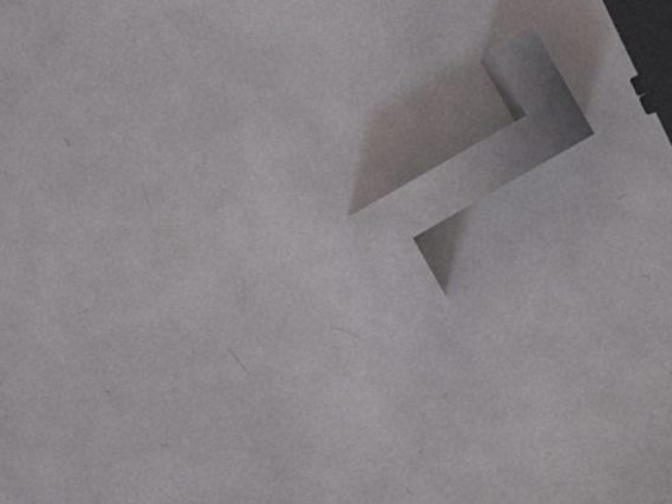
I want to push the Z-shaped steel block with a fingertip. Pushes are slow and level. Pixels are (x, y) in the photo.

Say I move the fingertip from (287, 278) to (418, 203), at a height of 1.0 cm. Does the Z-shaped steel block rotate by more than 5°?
No.
